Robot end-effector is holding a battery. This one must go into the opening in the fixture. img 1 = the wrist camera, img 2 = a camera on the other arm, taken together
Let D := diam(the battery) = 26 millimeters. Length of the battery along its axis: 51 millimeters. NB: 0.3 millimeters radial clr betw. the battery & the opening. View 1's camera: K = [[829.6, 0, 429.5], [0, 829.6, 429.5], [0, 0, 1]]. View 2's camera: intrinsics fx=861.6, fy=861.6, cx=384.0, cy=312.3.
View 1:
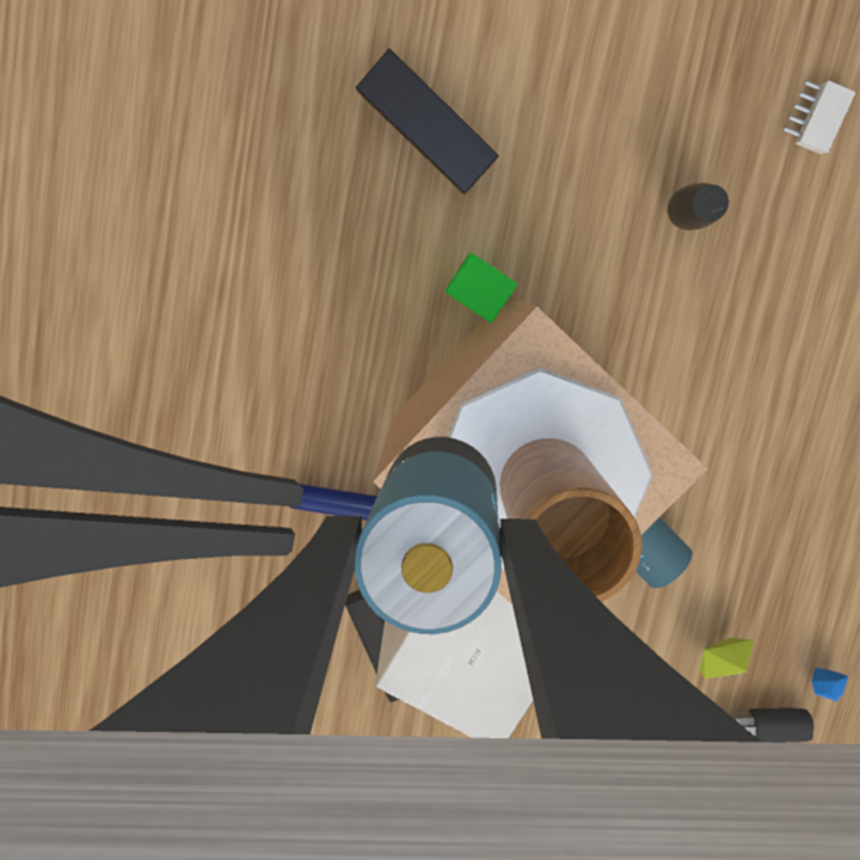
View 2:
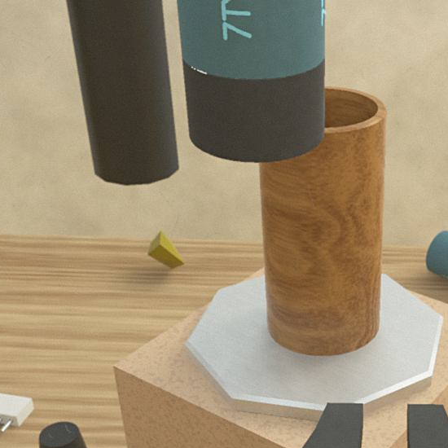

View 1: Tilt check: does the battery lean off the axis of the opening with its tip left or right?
Right
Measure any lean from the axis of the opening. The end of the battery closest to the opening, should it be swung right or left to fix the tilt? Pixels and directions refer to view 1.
It should be swung left.
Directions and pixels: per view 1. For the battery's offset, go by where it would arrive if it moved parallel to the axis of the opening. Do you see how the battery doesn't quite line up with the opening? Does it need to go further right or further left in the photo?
It needs to go further right.
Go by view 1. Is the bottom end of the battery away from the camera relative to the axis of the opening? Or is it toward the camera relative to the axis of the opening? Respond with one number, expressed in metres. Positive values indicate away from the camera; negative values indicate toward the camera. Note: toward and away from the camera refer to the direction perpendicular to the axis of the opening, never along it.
-0.026
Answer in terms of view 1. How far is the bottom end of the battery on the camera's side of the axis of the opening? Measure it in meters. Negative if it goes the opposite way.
0.026
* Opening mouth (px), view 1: (579, 548)
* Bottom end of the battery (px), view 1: (441, 490)
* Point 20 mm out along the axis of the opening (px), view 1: (595, 578)
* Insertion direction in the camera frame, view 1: [0.01, -0.19, 0.98]
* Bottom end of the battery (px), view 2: (257, 134)
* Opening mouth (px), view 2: (321, 107)
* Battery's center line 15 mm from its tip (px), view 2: (254, 58)
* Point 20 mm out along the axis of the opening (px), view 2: (321, 20)
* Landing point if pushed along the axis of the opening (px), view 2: (259, 169)
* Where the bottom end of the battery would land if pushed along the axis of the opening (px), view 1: (440, 482)
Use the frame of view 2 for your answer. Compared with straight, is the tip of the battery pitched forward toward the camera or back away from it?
The tip is pitched back away from the camera.
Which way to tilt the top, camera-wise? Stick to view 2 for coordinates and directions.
Away from the camera.
